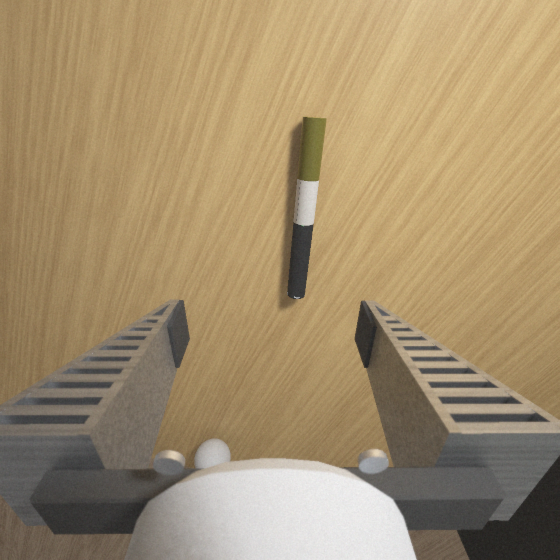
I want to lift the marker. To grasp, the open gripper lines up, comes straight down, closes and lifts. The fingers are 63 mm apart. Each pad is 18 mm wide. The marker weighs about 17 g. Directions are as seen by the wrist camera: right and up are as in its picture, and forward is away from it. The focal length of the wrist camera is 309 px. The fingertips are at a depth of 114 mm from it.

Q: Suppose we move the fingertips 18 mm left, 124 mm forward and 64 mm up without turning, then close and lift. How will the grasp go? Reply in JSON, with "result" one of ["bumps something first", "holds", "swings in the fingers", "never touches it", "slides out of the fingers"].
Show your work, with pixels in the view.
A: Open fingertips: (212, 216) and (293, 217)
Their height above the table: 9 mm
Way in: a finger hits the marker at (300, 230).
Answer: {"result": "bumps something first"}
